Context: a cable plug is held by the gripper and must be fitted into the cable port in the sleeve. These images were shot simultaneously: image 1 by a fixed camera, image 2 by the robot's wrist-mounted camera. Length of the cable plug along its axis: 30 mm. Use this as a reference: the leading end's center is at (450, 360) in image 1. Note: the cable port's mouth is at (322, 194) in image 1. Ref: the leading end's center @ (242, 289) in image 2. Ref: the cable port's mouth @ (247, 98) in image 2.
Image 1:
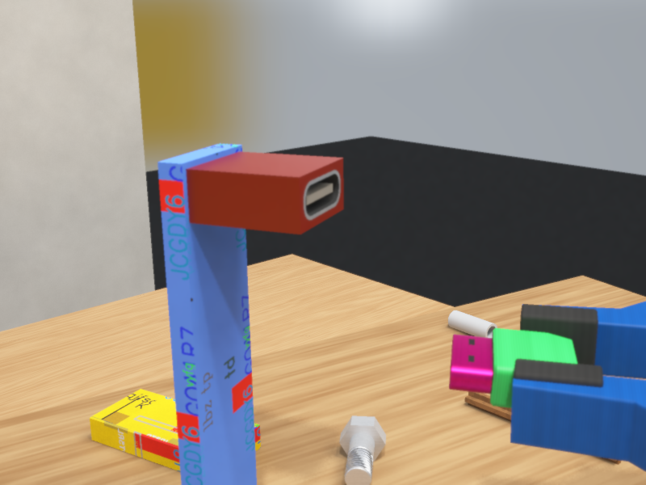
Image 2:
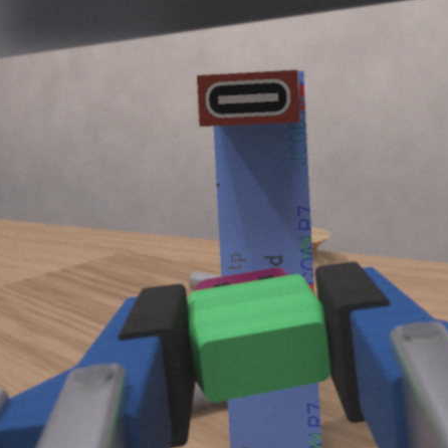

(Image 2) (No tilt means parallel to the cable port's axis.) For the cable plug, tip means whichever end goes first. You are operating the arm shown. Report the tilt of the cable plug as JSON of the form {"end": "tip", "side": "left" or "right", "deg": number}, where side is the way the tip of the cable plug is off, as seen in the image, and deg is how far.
{"end": "tip", "side": "left", "deg": 13.8}

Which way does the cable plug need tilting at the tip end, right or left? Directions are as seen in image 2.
Right

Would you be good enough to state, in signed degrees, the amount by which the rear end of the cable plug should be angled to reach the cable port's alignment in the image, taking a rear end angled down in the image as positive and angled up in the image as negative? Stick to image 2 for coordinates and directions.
-2.3°

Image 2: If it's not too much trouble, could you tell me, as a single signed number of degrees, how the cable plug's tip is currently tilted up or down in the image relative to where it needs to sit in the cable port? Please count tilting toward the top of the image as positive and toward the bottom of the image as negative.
+2.3°

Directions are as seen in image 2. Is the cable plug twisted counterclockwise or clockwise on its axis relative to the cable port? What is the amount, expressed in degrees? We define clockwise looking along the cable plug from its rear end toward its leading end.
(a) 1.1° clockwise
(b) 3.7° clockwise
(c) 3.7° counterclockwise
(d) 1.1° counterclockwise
c

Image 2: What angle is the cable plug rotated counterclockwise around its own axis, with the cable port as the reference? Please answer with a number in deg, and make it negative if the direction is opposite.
3.7

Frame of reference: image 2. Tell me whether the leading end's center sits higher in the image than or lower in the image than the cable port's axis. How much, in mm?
Lower, 41.2 mm

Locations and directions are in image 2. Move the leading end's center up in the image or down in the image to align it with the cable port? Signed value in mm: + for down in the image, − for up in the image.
-41.2
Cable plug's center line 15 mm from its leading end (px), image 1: (510, 367)
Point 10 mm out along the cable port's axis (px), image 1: (358, 197)
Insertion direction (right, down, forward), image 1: [-0.91, -0.10, 0.40]
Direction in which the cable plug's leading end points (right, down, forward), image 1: [-0.98, -0.08, 0.17]
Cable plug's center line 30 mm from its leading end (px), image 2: (265, 360)
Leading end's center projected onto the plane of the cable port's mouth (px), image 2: (257, 246)
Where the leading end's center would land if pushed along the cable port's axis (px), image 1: (326, 340)
